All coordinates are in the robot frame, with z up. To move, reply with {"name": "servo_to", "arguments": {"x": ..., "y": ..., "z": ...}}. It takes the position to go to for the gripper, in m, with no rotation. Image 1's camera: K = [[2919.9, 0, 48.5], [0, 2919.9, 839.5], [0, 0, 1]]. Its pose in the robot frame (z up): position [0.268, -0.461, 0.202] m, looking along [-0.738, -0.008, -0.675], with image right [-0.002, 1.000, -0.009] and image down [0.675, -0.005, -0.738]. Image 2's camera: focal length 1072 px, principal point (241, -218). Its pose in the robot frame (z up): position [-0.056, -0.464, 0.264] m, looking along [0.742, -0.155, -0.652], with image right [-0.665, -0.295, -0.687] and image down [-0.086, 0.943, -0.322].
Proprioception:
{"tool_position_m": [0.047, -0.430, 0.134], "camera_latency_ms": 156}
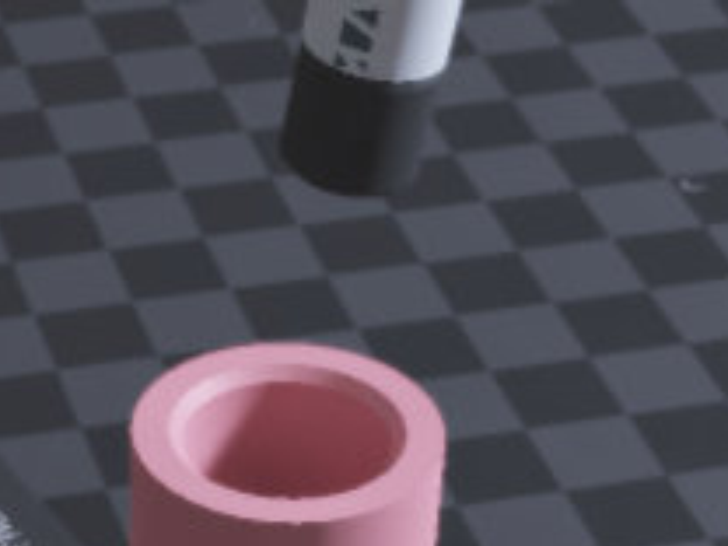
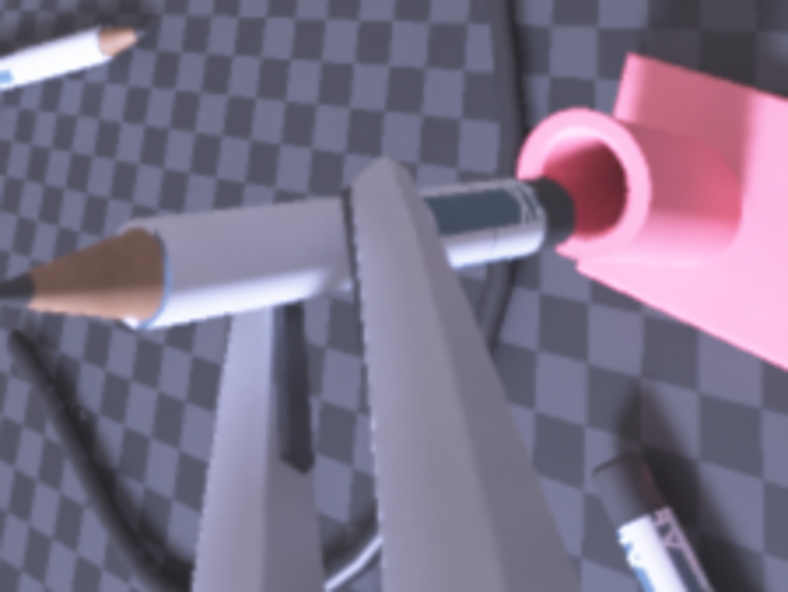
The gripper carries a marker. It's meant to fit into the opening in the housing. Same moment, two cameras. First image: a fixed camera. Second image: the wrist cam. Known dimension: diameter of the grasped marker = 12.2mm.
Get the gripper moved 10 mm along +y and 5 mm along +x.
{"name": "servo_to", "arguments": {"x": 0.052, "y": -0.420, "z": 0.134}}
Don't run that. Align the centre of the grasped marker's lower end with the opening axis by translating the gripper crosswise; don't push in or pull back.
{"name": "servo_to", "arguments": {"x": 0.054, "y": -0.434, "z": 0.134}}
